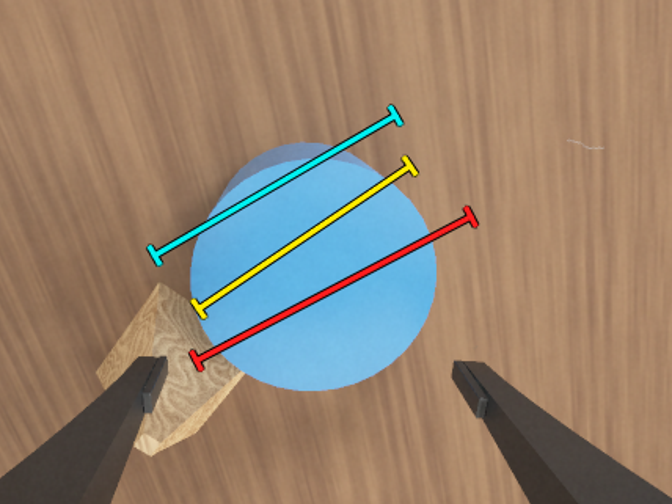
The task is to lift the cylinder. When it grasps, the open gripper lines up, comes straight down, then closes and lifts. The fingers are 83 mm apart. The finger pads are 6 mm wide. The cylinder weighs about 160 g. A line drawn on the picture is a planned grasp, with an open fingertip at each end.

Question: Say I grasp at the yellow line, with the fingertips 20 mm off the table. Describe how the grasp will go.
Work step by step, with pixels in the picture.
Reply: Open fingertips: (198, 308) and (410, 165)
Way in: clear.
The fingers overlap it by 31 mm from their tips.
Width at the pads: 65 mm
Once gripped, the pads press on it about 5° from head-on.
Weight: about 160 g
Center of mass: (308, 257), 5 mm horizontally from the middle of where it's gripped
The pads can hold that.
Answer: It's held firmly, and lifts cleanly.
